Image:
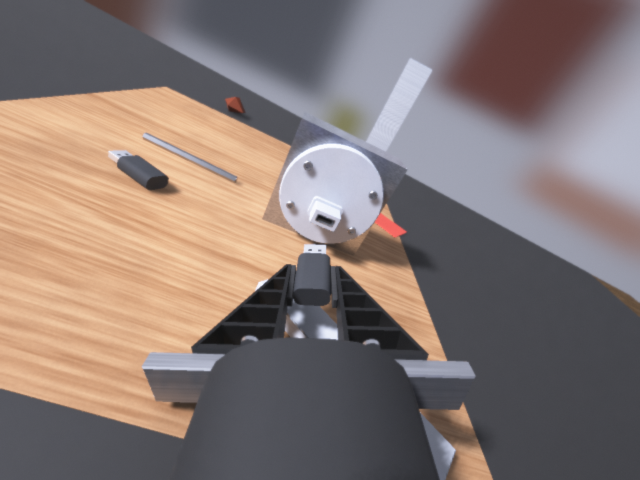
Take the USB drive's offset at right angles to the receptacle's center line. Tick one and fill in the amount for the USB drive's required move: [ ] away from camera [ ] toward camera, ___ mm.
Away from camera, 2.5 mm
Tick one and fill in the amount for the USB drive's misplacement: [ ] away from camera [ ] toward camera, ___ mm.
Toward camera, 2.5 mm
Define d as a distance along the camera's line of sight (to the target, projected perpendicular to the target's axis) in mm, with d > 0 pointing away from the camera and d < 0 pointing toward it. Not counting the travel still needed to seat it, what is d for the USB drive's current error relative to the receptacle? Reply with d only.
-2.5
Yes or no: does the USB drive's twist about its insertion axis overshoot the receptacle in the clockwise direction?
No
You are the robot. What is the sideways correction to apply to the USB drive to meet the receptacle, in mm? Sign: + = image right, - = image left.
+5.8 mm
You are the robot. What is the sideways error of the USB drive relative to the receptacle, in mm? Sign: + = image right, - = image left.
-5.8 mm
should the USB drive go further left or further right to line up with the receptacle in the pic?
further right
